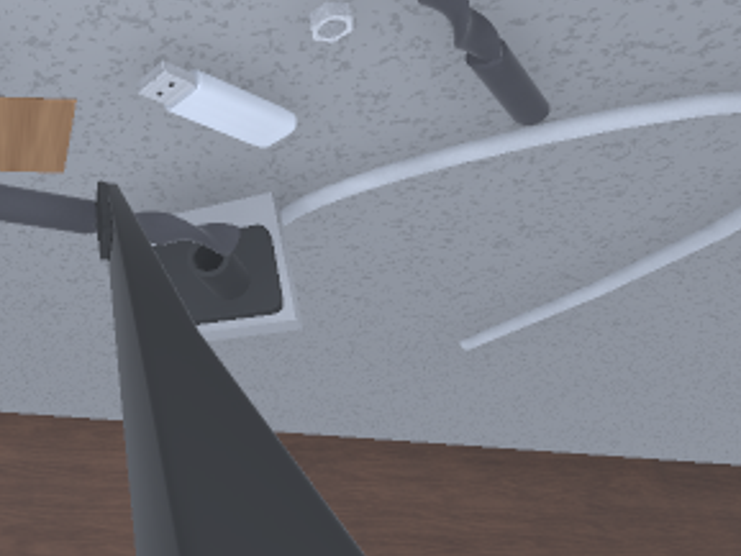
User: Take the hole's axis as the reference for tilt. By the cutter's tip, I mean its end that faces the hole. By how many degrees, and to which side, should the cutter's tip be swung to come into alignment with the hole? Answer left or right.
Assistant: 33.5 degrees, left
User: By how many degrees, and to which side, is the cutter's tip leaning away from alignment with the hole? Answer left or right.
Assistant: 33.5 degrees, right
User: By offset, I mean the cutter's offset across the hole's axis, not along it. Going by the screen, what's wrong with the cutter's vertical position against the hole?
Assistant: It's low
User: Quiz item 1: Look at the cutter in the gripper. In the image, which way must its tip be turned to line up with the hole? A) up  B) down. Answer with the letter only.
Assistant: B
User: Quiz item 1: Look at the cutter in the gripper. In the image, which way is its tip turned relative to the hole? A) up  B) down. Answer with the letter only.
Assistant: A
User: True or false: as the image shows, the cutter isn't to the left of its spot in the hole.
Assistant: True
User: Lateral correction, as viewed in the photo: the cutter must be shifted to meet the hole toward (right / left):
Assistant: Left
